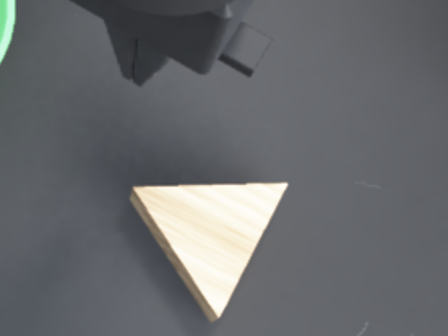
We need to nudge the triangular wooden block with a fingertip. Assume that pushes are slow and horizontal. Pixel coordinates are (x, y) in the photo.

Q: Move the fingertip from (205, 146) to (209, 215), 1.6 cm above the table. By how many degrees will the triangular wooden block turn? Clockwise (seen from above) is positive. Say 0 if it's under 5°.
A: 0
